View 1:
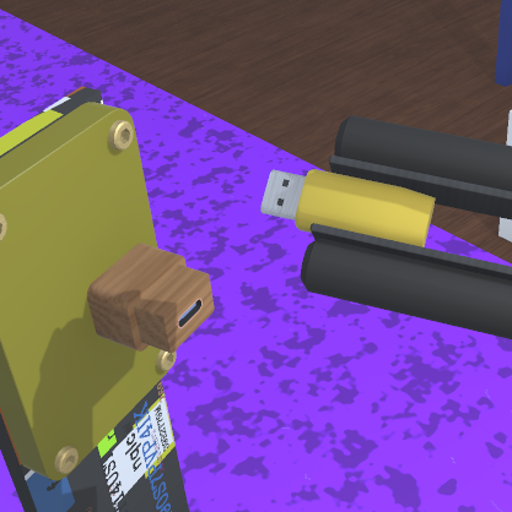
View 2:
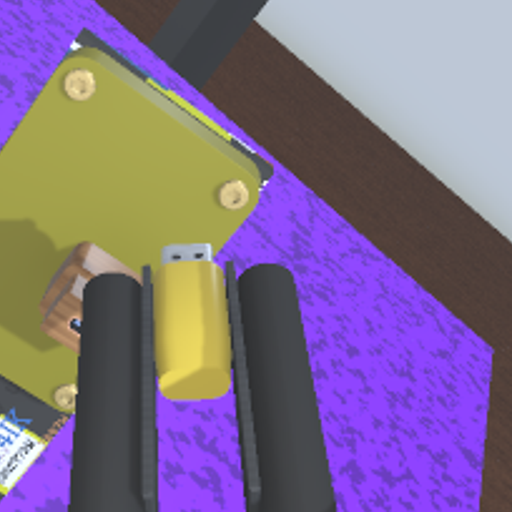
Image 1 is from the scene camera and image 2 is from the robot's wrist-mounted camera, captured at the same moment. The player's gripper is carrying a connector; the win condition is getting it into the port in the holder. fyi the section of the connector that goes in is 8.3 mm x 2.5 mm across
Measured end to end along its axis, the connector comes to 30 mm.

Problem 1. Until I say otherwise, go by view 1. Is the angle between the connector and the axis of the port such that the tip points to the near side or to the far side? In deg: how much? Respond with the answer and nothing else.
15° to the near side
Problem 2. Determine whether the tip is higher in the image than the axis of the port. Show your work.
Tip at x=266, y=191, port at x=190, y=313
Gap along the axis ≈ 23.4 mm
Pushed straight in, it lands at x=163, y=164
Its miss has a component of 134.3 px toward the top of the picture
Scale that way ≈ 4.87 px/mm
Offset = 134.3 / 4.87 = 27.6 mm
Answer: Yes
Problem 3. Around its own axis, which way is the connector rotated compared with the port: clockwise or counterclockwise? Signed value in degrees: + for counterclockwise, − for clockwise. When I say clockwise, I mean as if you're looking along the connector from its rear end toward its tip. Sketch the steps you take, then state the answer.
Across its tip, its midline runs from x=260, y=212 to x=272, y=170
Matched to the port, that would run from x=259, y=203 to x=273, y=179
So it's rolled about 38° counterclockwise
Answer: 38
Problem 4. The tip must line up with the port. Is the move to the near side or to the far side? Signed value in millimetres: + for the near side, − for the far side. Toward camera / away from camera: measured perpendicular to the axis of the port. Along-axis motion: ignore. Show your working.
View 1: tip at x=266, y=191, port at x=190, y=313
View 2: tip at x=187, y=249, port at x=88, y=332
Let g be the gap along the axis, d the offset away from view 1's camera, and s the offset downward in view 1
s ≈ -27.6 mm
In view 1 it looks 5.6 mm out along the axis: 0.85 g + 0.52 d + 0.04 s = 5.6
In view 2 it looks 10.6 mm across the axis (right is positive): 0.51 d - 0.86 s = 10.6
Solving: g = 23.6 mm, d = -25.8 mm
Answer: -25.8
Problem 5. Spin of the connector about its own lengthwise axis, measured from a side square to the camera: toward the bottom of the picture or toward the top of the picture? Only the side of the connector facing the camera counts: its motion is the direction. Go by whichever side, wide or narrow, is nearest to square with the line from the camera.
Up
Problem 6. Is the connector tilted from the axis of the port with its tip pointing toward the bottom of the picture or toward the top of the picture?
Down
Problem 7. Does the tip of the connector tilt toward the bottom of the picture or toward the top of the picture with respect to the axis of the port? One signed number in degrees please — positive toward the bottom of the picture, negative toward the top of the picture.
4
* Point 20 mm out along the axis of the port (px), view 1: x=267, y=340
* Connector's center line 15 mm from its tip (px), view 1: x=346, y=208
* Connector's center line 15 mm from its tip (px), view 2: x=190, y=312
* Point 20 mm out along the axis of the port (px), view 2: x=68, y=388
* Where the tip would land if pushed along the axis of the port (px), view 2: x=197, y=194
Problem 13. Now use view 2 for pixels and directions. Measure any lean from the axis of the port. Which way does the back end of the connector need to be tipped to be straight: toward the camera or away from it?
The back end needs to be tipped toward the camera.
